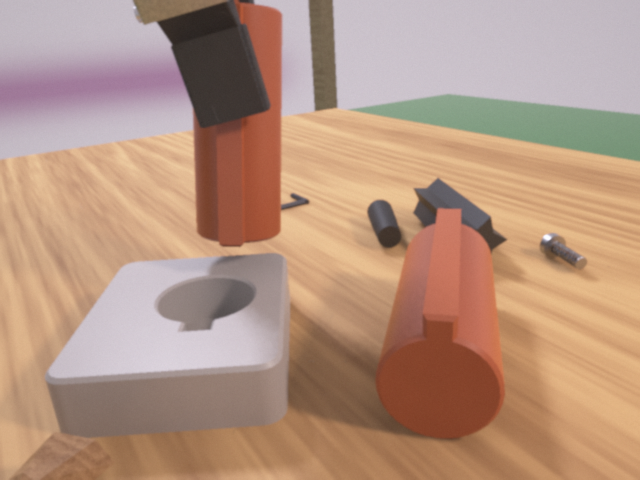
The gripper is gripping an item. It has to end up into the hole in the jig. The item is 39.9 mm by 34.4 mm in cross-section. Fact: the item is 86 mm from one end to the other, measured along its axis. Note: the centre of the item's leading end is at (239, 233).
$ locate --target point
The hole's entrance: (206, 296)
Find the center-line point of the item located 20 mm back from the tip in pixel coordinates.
(238, 185)
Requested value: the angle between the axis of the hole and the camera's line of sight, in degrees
64
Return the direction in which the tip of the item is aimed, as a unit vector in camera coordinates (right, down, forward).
[-0.03, 0.97, 0.25]
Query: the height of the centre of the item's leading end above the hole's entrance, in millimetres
10.9
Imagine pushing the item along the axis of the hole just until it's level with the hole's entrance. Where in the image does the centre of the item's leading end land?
(242, 257)
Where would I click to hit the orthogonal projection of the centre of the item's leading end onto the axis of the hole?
(202, 269)
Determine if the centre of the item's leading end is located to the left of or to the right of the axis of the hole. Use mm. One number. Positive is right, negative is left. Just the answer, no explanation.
15.6
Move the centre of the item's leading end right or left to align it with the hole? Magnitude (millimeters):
15.6 mm left
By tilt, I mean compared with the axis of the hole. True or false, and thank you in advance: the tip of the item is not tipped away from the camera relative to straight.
True
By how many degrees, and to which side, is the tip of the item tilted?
6° to the left
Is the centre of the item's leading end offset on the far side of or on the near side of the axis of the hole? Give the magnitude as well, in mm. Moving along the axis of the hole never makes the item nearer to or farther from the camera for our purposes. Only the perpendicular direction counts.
31.9 mm to the far side
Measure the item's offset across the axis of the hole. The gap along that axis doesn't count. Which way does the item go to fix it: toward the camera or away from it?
Toward the camera, 31.9 mm.
